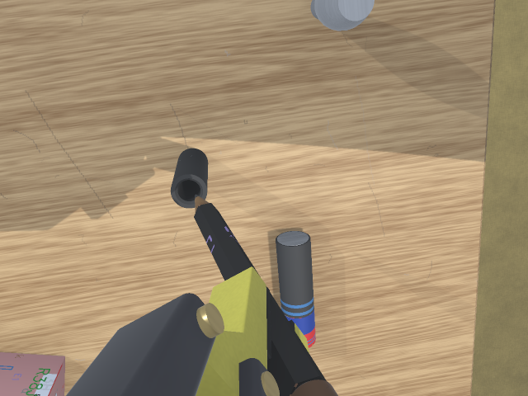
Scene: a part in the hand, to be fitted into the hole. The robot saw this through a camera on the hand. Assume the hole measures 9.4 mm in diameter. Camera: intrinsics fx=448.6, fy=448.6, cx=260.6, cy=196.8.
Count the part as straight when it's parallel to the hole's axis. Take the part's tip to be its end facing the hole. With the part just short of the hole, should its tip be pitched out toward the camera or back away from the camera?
Out toward the camera
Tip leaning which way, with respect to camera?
Away from the camera.
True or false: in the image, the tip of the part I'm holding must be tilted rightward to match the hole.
True
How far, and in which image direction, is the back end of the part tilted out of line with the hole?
12° to the right
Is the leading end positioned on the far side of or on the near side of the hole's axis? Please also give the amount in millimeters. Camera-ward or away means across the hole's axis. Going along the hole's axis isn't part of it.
Near side, 2.5 mm
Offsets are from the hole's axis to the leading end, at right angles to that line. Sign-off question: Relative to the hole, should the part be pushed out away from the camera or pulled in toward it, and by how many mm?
Out away from the camera, 2.5 mm
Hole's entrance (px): (189, 191)
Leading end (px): (195, 195)
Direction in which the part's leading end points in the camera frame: [-0.32, -0.34, 0.89]
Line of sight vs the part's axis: 22°
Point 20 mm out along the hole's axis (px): (186, 210)
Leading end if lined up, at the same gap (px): (187, 200)
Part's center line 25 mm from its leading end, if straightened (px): (193, 221)
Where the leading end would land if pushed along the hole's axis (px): (196, 186)
